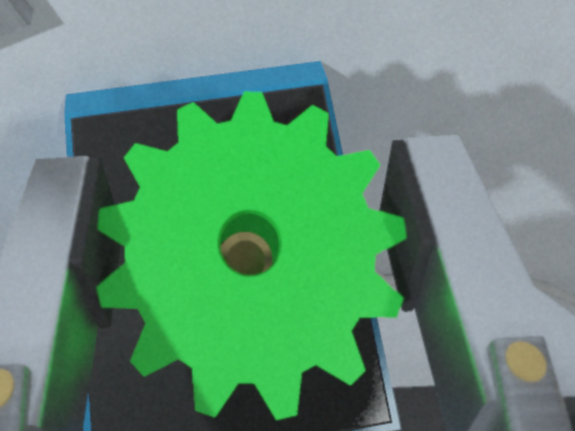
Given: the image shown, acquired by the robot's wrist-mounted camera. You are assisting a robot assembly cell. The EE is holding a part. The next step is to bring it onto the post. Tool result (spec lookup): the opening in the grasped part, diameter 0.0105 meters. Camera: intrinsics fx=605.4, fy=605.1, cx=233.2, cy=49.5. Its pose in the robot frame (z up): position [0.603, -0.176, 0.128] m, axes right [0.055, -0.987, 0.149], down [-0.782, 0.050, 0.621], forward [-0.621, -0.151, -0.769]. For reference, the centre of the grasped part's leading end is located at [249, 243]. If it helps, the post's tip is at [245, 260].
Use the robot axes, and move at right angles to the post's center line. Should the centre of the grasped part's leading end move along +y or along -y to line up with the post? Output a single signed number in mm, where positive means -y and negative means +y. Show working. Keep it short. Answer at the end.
Move right ≈ -0.5 mm, along [0.02, -0.99, 0.13]
Move down in the image ≈ 2.8 mm, along [-0.54, 0.10, 0.84]
y: -0.5 × -0.99 + 2.8 × 0.1 = 0.8 mm
Answer: -0.8

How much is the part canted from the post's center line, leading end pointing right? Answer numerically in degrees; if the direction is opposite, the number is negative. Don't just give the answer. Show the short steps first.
Leading end at [249, 243]
10 mm back along its center line: [249, 242]
If it were straight, that would be at [254, 242]
The difference has a component of 4.4 px left
At about 6.11 px/mm, that's 4.4 / 6.11 = 0.7 mm
Its tail end leans asin(0.7 / 10) = 4° that way, so its leading end points right
Answer: 4

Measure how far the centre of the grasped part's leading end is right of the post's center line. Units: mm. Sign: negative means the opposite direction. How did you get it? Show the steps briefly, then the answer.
Leading end at [249, 243], post at [245, 260]
Gap along the axis ≈ 3.5 mm
Pushed straight on, it lands at [248, 244]
Its miss has a component of 2.9 px right
Scale that way ≈ 5.43 px/mm
Offset = 2.9 / 5.43 = 0.5 mm
Answer: 0.5

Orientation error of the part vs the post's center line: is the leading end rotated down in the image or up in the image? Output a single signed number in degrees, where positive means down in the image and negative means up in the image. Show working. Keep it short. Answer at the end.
Leading end at [249, 243]
10 mm back along its center line: [249, 242]
If it were straight, that would be at [254, 242]
The difference has a component of 0.3 px down in the image
At about 6.42 px/mm, that's 0.3 / 6.42 = 0.0 mm
Its tail end leans asin(0.0 / 10) = 0° that way
Answer: 0

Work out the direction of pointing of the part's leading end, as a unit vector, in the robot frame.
[-0.84, -0.15, -0.52]

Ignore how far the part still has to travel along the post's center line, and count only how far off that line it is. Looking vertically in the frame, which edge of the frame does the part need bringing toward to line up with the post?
The bottom edge

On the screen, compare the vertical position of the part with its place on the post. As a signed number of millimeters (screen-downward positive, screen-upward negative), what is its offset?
-2.8 mm

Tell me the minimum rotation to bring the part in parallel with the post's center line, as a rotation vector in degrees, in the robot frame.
[2, 0, -4]

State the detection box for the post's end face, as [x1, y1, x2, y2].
[226, 240, 265, 281]

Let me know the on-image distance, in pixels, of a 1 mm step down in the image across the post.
5.8

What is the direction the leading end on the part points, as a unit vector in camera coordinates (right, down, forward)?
[0.03, 0.32, 0.95]

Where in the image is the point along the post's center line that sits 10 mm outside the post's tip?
[249, 260]

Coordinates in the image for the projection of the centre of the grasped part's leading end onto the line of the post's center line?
[246, 260]
